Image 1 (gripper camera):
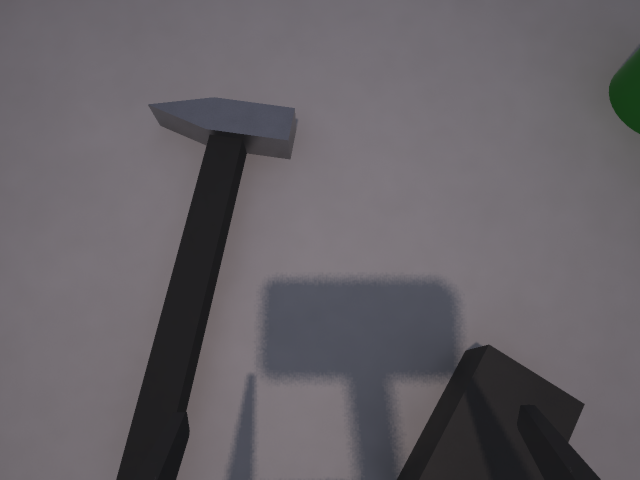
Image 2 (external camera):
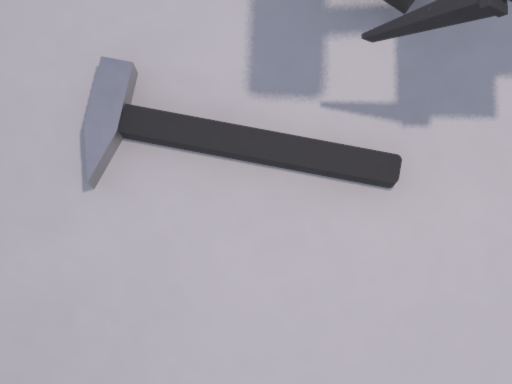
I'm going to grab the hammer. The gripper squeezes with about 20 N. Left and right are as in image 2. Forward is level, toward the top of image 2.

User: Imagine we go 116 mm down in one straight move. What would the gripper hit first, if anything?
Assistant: The box
